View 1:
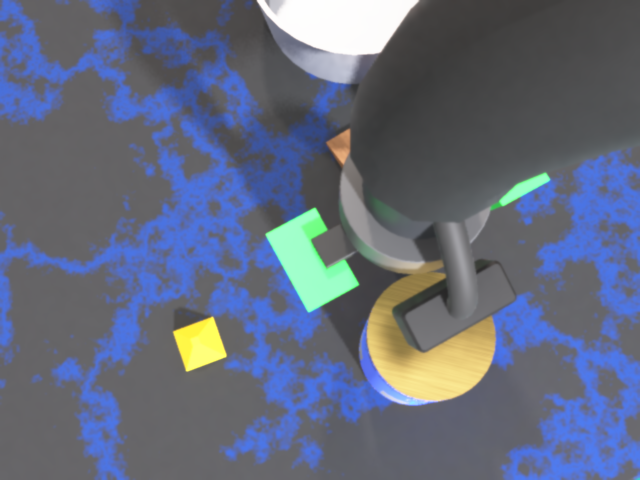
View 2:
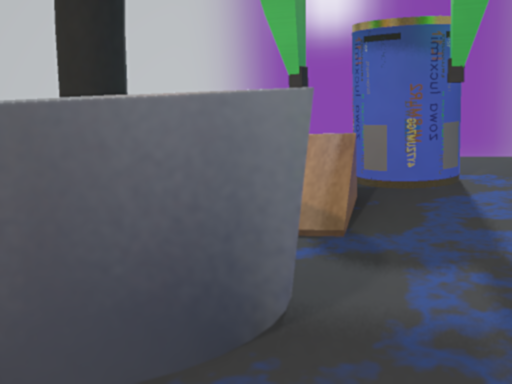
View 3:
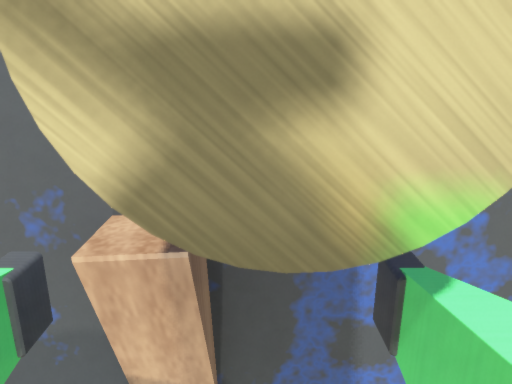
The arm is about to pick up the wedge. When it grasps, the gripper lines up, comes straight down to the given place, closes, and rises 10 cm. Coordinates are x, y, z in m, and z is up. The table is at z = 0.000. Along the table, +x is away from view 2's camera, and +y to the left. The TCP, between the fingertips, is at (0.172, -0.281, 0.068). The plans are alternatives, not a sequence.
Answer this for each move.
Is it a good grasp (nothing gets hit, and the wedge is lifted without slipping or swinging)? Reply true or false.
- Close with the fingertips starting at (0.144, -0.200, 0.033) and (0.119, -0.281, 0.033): false
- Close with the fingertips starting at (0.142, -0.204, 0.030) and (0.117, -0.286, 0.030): false
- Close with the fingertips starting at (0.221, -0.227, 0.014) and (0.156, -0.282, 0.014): false
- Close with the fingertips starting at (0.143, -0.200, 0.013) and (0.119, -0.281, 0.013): true
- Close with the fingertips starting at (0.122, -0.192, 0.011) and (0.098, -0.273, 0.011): true
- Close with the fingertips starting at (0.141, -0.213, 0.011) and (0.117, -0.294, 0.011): true
